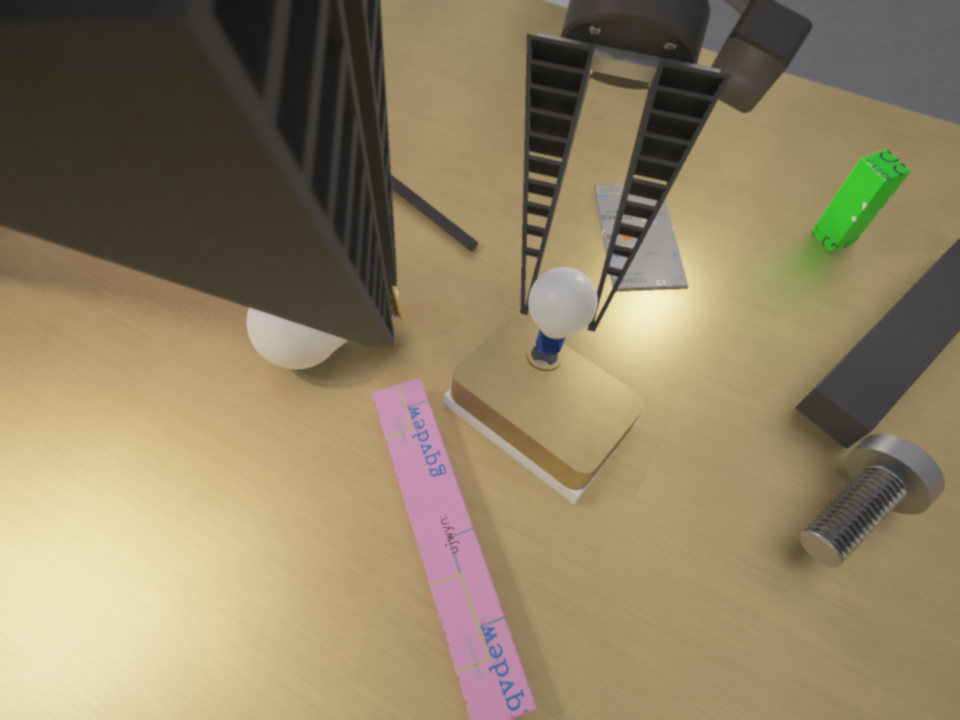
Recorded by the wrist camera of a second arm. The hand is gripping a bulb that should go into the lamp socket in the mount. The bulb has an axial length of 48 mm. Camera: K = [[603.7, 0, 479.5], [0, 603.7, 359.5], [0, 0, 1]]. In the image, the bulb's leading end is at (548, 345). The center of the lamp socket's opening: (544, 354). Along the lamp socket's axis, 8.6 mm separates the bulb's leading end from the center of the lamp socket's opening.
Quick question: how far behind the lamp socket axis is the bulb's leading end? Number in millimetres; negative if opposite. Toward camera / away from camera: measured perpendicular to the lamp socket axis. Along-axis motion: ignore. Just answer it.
-1
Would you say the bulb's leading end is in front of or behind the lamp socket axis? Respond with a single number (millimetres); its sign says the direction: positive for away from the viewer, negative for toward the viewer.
-1
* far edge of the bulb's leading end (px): (551, 336)
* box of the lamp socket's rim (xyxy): [531, 344, 558, 365]
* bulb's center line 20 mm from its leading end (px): (557, 319)
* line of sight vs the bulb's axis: 42°
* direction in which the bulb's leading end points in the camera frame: [-0.12, 0.62, 0.78]
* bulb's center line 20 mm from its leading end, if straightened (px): (556, 319)
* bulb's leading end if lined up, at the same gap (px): (547, 344)
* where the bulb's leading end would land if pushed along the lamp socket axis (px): (545, 356)
